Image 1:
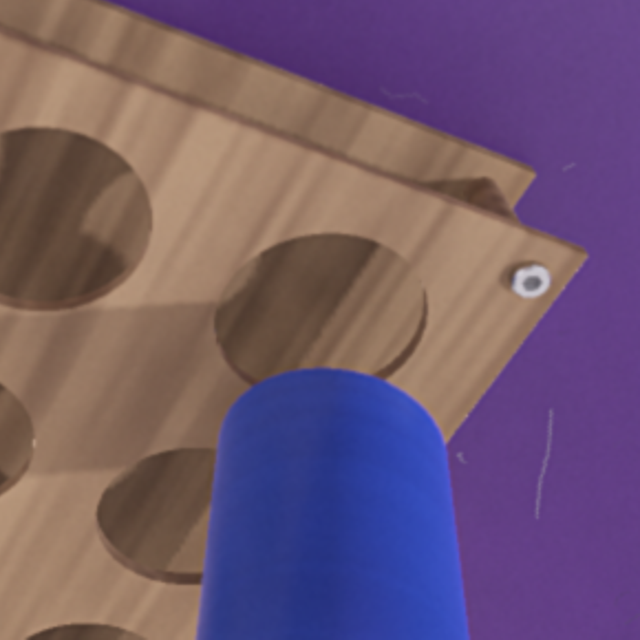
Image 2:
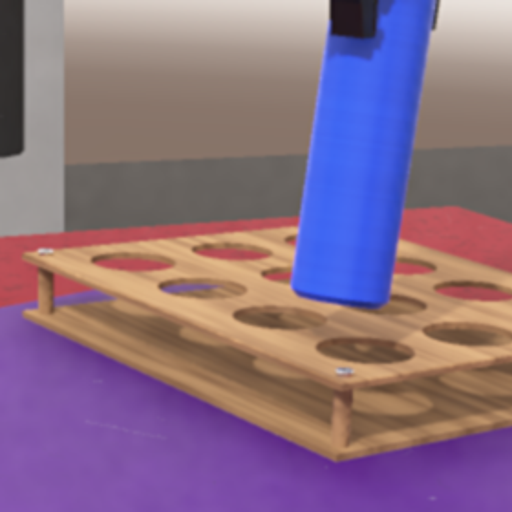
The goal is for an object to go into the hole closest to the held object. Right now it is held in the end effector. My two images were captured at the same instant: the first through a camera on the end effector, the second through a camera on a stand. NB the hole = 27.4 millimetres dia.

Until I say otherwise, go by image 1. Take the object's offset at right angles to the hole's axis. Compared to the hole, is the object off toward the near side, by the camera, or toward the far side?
Toward the far side, 8.8 mm.
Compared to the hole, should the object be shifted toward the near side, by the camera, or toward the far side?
Toward the near side, 8.8 mm.
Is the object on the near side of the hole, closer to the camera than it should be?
No
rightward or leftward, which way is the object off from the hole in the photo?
leftward
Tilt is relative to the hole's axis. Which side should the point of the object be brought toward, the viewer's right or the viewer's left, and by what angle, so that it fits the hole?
The viewer's left, 10°
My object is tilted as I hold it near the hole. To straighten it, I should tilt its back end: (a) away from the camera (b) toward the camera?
a
